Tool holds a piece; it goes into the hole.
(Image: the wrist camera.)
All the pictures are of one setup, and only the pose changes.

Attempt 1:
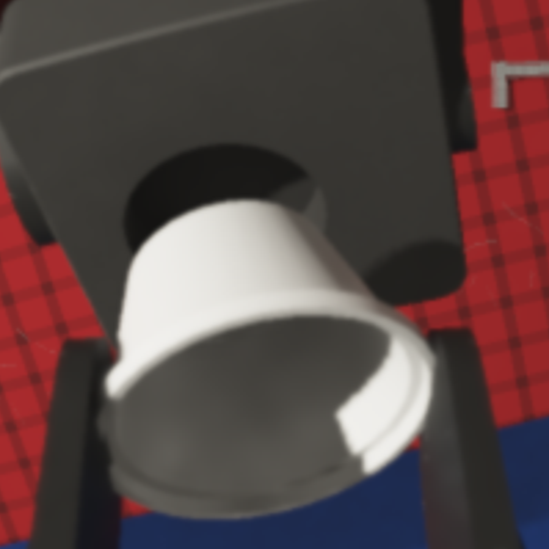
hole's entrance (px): (225, 223)
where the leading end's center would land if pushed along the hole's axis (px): (223, 204)
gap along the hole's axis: 12 mm

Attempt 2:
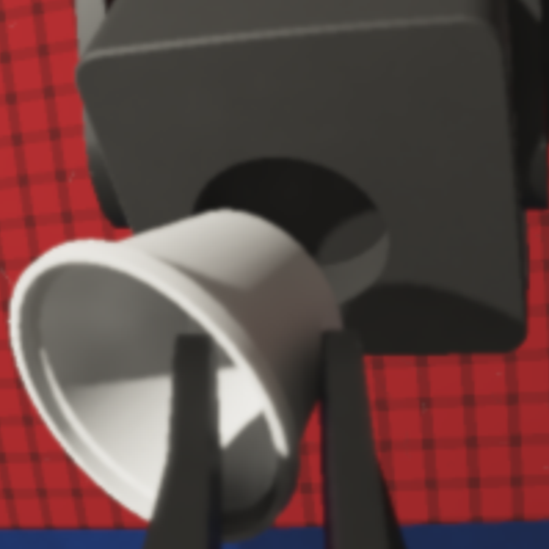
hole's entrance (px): (288, 237)
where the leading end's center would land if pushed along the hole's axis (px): (277, 217)
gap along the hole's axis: 15 mm

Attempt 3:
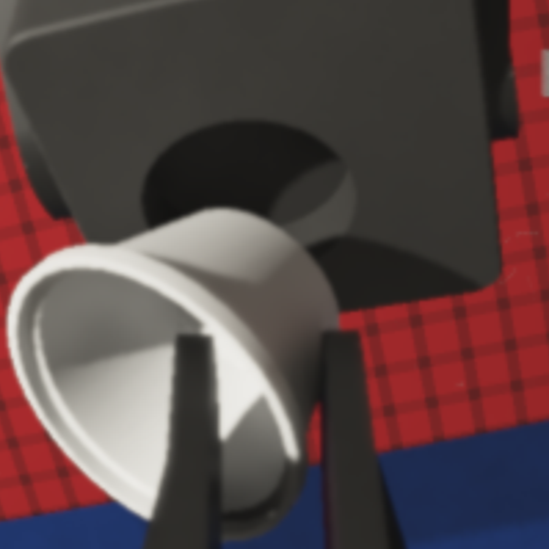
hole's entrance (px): (248, 203)
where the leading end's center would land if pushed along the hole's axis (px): (249, 234)
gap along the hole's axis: 10 mm

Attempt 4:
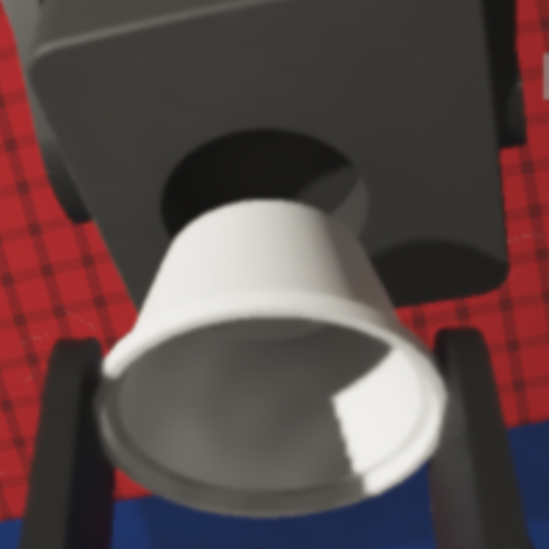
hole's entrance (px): (264, 209)
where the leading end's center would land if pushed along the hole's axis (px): (264, 209)
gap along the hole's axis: 11 mm

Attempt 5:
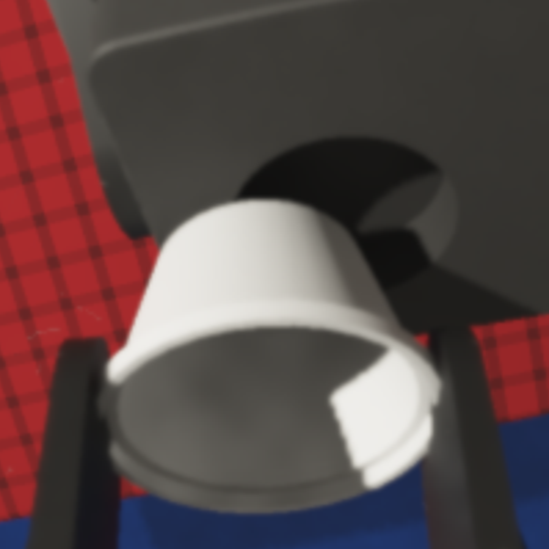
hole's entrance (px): (344, 223)
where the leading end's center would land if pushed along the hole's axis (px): (258, 269)
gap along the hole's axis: 0 mm

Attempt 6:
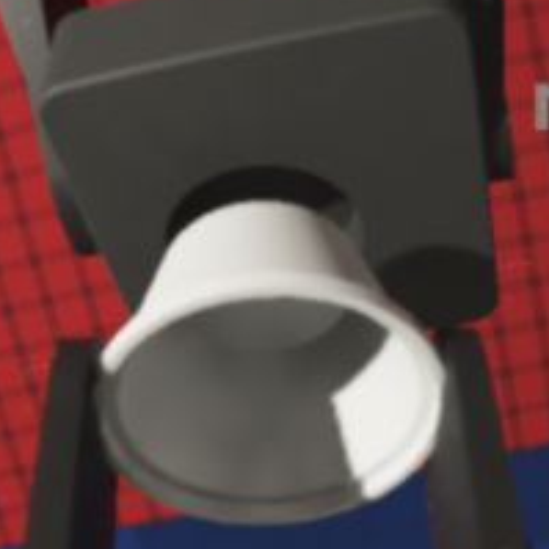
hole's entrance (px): (264, 242)
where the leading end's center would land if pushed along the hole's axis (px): (259, 208)
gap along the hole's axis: 12 mm

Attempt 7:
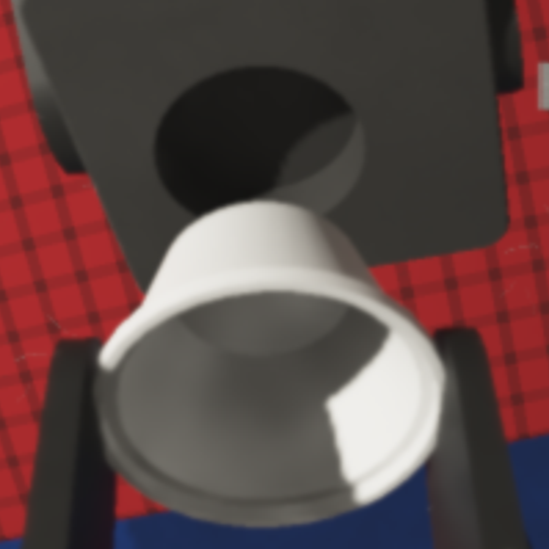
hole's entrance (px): (259, 153)
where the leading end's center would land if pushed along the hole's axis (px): (259, 205)
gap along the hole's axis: 13 mm

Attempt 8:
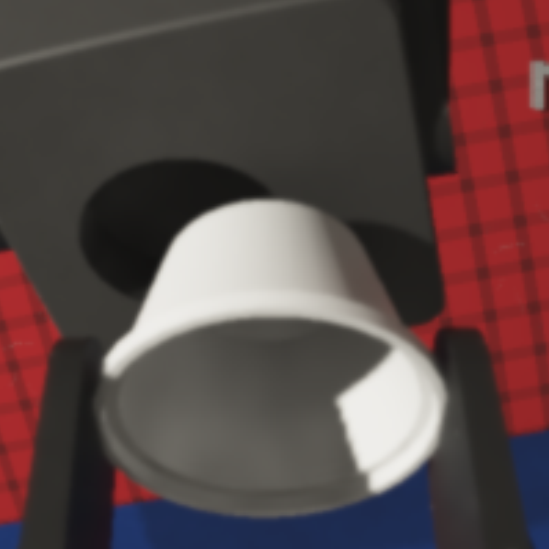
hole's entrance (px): (184, 239)
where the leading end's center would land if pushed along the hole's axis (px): (265, 241)
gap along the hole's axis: 5 mm
